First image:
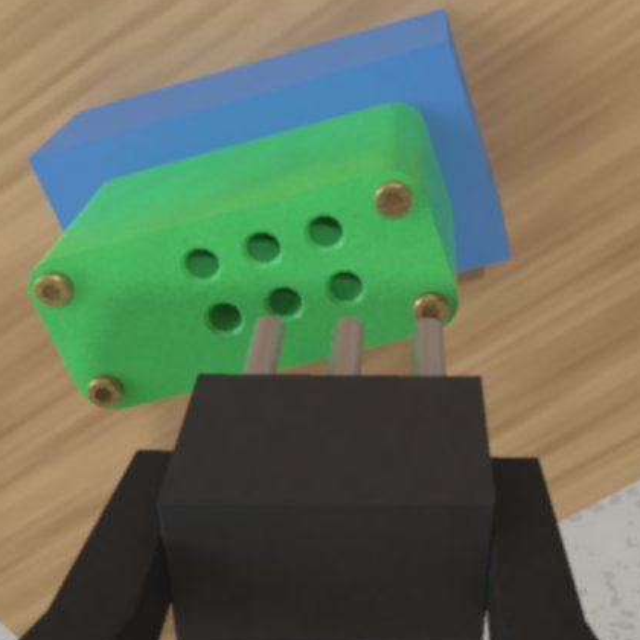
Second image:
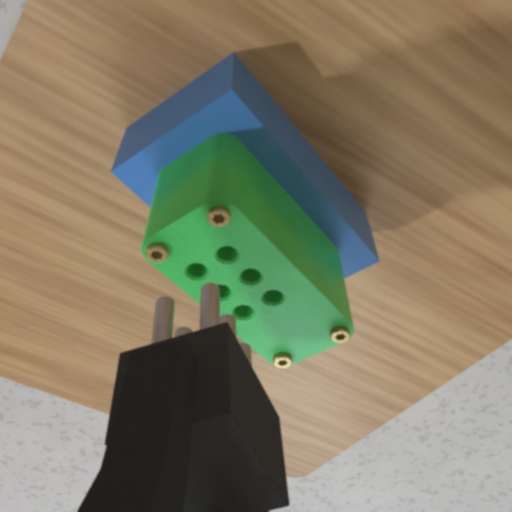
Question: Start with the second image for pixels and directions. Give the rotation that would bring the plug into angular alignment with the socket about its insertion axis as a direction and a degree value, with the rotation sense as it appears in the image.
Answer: anticlockwise 18 deg

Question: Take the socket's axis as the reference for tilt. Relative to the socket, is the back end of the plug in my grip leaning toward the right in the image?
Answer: Yes

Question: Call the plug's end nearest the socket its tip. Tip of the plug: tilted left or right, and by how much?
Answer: Left by 3°

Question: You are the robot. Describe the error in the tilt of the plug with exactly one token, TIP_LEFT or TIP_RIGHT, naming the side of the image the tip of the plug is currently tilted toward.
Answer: TIP_LEFT

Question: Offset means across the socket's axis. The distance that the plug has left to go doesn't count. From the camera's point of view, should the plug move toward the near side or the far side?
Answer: Toward the far side.

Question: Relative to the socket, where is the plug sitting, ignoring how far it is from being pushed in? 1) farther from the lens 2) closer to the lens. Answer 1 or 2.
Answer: 2

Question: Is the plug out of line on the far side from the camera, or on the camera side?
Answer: On the camera side, 14.2 mm.

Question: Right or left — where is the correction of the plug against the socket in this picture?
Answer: Right

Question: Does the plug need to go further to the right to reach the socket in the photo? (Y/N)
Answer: Y

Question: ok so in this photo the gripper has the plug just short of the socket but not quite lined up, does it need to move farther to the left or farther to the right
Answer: farther to the right

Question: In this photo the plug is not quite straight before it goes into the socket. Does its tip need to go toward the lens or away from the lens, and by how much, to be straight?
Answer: Toward the lens, 3°

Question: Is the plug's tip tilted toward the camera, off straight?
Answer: No.
